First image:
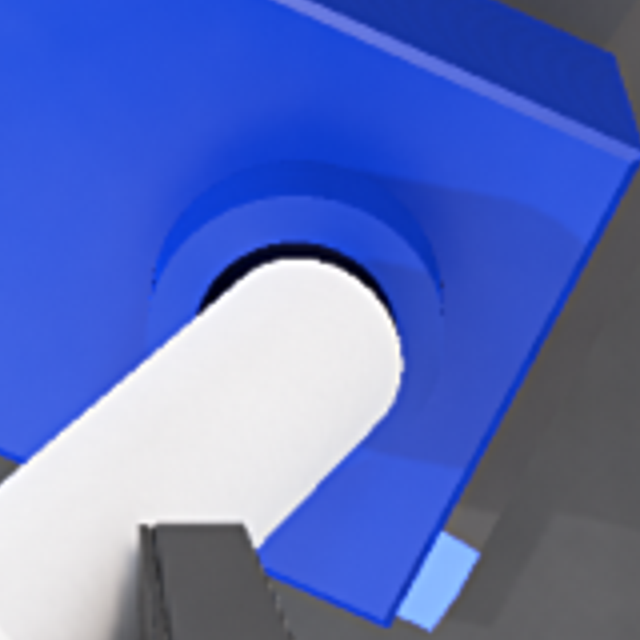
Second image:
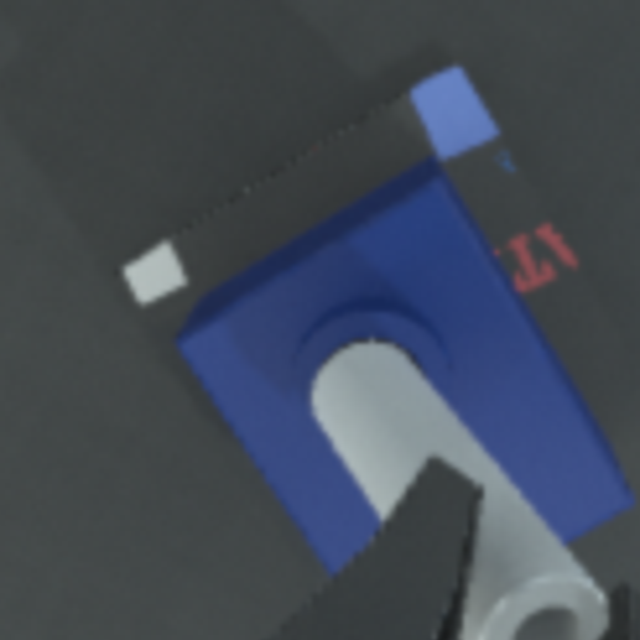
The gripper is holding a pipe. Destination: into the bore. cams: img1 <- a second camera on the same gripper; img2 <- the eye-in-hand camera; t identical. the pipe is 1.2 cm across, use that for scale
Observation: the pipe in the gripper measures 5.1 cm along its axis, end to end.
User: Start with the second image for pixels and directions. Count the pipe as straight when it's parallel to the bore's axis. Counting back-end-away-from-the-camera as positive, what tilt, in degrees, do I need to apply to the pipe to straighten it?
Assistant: -8 degrees

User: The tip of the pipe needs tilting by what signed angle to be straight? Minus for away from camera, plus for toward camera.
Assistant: -8°

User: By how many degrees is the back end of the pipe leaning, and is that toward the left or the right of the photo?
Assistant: 19°, toward the right.

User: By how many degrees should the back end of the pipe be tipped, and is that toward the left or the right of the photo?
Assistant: 19°, toward the left.

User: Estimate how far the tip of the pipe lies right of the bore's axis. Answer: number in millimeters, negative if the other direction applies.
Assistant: -1

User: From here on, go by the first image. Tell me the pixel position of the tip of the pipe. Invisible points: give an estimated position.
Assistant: x=308, y=352

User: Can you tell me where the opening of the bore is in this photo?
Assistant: x=294, y=338

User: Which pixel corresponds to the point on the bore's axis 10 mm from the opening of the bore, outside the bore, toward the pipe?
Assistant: x=293, y=394

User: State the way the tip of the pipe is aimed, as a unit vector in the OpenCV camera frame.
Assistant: [0.46, -0.34, 0.82]

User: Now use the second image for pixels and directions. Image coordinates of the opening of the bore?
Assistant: x=371, y=391

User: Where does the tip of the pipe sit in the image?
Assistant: x=365, y=392

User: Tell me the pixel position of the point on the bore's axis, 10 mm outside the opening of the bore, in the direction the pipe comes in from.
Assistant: x=369, y=416

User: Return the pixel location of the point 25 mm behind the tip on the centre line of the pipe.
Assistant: x=441, y=496

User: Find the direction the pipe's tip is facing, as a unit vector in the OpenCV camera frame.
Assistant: [-0.36, -0.40, 0.84]

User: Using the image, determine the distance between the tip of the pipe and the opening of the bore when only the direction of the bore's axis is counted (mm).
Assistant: 2

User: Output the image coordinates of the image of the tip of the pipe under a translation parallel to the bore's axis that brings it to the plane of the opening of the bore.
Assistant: x=365, y=387

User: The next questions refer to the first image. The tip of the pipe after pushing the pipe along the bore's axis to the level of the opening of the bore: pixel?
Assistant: x=308, y=340

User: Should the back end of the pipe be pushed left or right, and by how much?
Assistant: Right, 21°

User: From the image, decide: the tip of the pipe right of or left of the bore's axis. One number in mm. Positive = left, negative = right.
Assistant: -1

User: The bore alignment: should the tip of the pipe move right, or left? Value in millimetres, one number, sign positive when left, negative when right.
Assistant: 1
